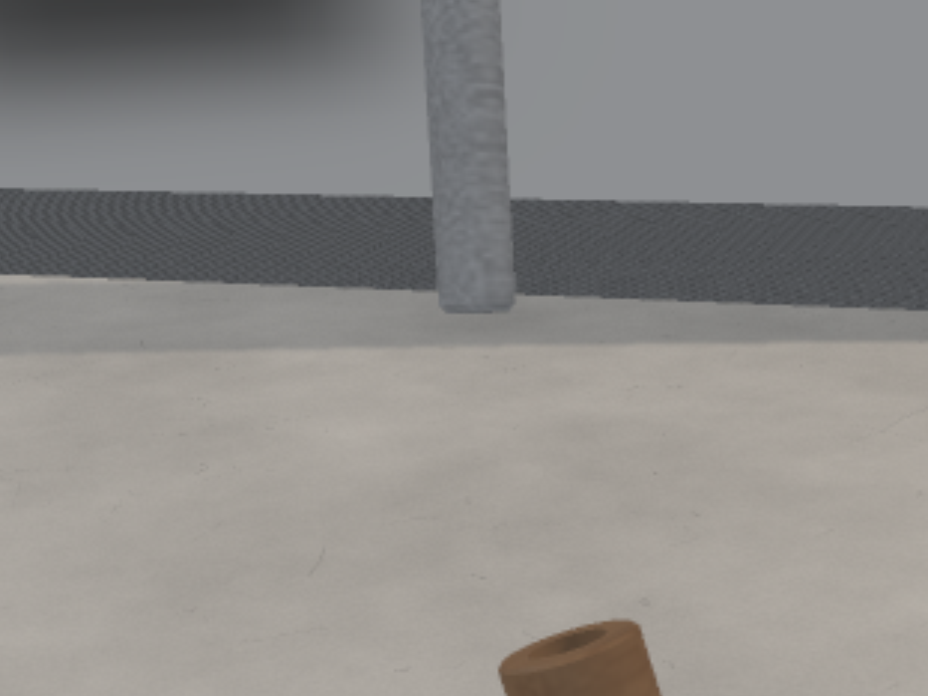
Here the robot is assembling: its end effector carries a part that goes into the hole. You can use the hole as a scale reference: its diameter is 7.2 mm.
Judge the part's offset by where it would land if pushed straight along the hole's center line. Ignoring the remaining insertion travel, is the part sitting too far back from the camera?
Yes.

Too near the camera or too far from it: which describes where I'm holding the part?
Too far from it.

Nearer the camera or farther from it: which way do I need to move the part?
Nearer the camera.

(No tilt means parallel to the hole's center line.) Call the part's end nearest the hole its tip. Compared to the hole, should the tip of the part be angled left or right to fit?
Right.

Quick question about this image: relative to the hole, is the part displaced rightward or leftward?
It's displaced rightward.

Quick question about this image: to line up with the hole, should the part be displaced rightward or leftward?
It should be displaced leftward.

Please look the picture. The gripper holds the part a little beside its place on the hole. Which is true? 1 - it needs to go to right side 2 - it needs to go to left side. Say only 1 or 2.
2
